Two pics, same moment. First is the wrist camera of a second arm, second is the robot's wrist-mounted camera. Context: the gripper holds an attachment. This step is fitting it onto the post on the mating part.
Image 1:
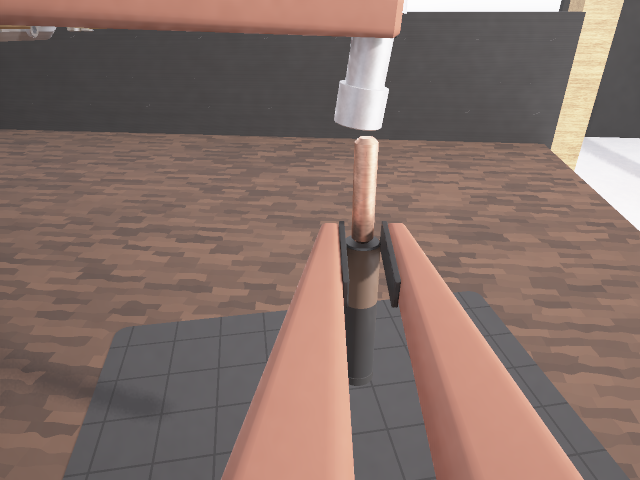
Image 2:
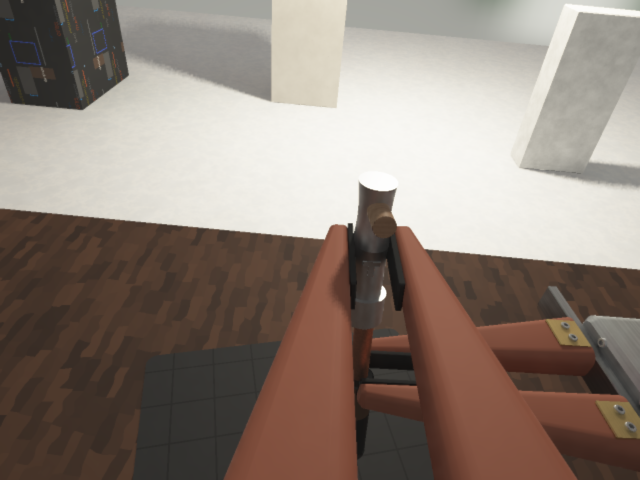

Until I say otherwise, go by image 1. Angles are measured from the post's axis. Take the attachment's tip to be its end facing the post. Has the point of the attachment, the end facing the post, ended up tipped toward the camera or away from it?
Away from it

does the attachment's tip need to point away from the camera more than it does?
no

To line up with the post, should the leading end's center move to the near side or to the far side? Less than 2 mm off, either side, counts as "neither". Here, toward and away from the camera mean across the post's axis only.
neither

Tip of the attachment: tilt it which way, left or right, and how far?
8° to the right

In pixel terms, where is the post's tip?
[366, 137]

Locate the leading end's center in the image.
[357, 123]

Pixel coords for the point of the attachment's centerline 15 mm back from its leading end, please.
[366, 76]

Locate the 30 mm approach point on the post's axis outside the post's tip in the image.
[371, 36]

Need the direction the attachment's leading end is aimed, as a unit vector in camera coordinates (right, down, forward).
[-0.14, 0.87, 0.48]

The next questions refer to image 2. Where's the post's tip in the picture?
[364, 317]

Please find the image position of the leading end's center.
[361, 316]

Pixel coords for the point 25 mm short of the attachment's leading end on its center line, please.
[368, 261]

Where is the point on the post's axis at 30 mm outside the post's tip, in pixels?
[370, 259]

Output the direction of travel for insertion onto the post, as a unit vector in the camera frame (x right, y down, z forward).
[-0.01, 0.79, 0.61]

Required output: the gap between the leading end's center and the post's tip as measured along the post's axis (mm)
4 mm

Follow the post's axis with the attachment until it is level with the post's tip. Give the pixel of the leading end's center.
[360, 323]

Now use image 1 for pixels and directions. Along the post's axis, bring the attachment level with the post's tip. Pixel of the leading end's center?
[357, 136]

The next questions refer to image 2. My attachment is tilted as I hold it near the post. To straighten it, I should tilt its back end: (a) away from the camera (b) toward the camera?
b

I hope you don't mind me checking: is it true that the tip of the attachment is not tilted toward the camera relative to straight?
No
